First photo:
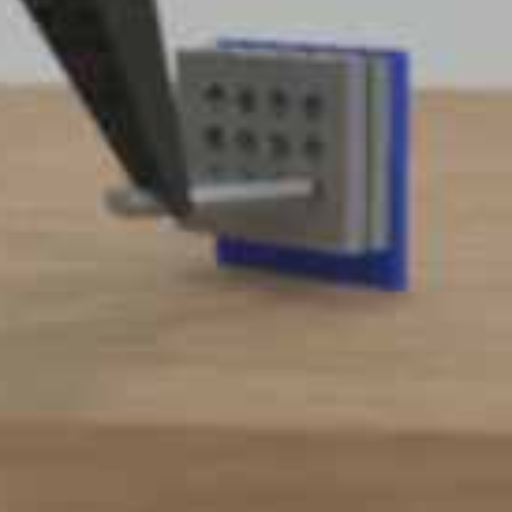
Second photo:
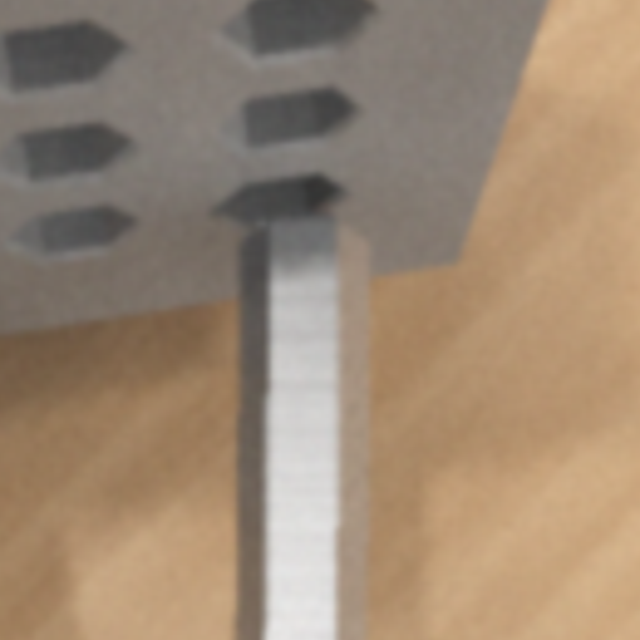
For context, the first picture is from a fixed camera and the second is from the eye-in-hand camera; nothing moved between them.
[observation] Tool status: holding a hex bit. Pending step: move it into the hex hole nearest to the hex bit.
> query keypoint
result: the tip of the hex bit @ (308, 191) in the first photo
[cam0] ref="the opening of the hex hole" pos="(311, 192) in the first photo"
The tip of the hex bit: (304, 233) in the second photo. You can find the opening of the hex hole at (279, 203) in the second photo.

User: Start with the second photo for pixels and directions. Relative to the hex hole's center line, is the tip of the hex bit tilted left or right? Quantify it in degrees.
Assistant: Right, 10°
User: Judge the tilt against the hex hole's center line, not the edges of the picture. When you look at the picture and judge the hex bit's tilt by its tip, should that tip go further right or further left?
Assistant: The tip should go further left.
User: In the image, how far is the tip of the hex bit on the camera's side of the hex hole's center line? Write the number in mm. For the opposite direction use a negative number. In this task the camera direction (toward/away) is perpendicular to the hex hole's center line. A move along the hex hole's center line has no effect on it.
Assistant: 0
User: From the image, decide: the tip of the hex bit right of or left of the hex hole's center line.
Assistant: Right
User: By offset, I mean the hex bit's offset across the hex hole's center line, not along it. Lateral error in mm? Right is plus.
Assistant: 1 mm
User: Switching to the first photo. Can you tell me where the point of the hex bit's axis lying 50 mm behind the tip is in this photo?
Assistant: (160, 202)
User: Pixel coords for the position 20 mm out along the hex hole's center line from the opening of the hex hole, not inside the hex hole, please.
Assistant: (261, 198)
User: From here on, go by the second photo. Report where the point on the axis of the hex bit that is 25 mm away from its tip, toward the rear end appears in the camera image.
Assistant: (301, 612)
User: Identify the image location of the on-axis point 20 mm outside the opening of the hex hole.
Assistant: (331, 501)
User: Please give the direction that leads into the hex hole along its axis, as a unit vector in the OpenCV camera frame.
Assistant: [-0.17, -0.98, 0.09]
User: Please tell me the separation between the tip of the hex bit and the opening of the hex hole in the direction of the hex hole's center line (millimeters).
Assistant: 2 mm
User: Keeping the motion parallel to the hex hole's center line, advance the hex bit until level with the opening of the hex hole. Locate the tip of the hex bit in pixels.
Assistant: (298, 198)
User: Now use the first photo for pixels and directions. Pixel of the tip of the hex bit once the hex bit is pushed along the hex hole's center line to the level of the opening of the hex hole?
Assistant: (314, 191)
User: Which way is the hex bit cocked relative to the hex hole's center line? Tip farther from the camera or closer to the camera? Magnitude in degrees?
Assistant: Closer, 10°
